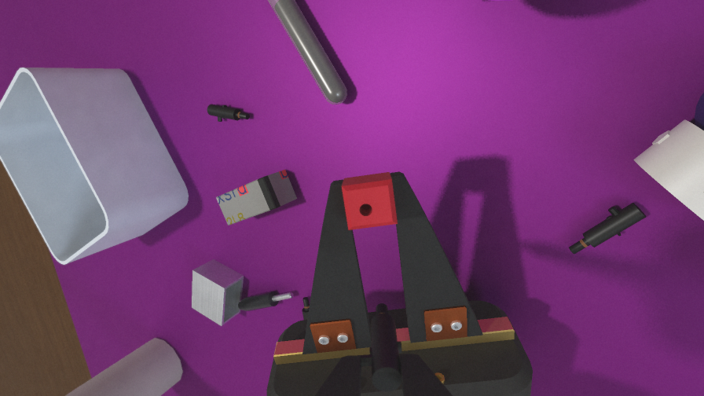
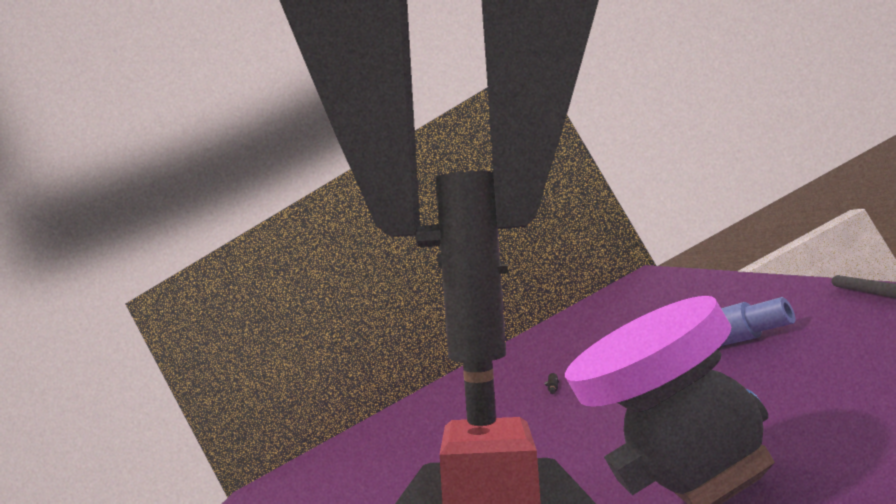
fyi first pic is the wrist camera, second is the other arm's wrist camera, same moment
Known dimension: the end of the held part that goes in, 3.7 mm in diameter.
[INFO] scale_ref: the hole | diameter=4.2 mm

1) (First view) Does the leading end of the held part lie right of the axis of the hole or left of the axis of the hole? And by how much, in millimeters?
right, 3.8 mm
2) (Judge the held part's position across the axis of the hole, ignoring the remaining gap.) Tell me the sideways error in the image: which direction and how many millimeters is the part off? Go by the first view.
Right, 3.8 mm
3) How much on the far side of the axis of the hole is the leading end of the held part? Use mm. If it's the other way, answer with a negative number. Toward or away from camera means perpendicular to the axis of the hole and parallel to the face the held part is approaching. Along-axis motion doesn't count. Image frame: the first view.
29.4
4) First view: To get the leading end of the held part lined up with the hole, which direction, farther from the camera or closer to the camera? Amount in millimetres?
closer, 29.4 mm
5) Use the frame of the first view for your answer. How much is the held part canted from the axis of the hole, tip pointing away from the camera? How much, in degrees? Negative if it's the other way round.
-3.5
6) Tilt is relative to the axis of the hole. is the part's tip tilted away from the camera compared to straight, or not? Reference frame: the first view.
no
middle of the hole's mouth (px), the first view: (365, 210)
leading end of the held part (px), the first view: (381, 308)
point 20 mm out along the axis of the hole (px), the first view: (365, 228)
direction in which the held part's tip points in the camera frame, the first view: [0.03, -0.29, 0.96]
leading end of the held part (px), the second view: (481, 420)
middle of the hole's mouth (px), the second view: (478, 431)
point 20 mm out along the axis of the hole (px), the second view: (471, 322)
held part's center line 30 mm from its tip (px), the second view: (464, 179)
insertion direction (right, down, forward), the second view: [0.07, 1.00, -0.03]
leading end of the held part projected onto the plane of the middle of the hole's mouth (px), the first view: (380, 291)
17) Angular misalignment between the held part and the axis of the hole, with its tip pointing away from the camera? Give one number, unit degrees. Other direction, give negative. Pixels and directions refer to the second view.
3.5
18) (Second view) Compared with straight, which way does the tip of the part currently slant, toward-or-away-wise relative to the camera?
Away from the camera
